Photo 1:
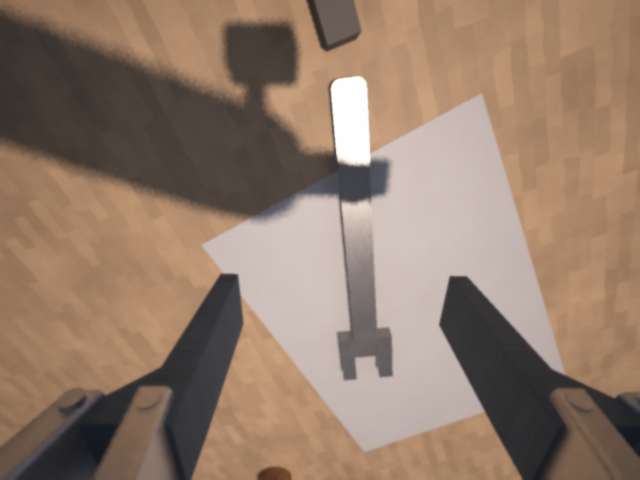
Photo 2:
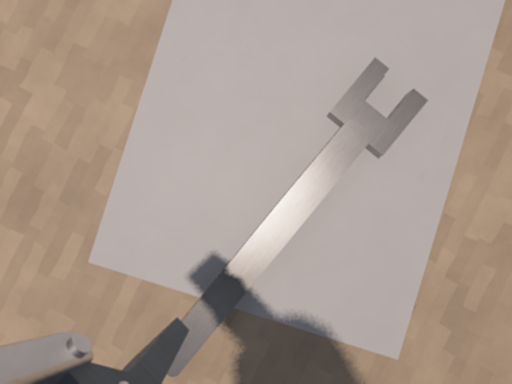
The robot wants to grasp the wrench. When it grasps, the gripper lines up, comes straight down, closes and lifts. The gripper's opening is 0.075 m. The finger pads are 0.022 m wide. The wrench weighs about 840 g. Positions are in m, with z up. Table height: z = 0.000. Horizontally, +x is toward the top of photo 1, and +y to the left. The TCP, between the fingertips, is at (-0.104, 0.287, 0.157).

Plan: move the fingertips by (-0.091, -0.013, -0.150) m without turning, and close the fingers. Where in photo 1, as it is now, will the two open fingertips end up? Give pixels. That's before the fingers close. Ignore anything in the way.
(301, 284) and (381, 285)

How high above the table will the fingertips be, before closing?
0.007 m

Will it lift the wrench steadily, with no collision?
Yes.

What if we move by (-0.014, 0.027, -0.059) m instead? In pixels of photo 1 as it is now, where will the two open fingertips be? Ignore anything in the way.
(219, 258) and (353, 259)

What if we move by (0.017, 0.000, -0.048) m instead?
(259, 213) and (413, 215)

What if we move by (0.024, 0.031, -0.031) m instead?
(178, 209) and (354, 211)

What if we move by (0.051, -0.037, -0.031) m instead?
(340, 145) and (531, 148)

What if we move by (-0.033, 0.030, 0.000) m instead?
(177, 366) and (359, 367)

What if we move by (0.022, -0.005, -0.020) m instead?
(259, 224) and (447, 226)

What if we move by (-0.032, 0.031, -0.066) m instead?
(220, 279) and (344, 280)

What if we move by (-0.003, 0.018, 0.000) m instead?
(194, 307) and (394, 309)
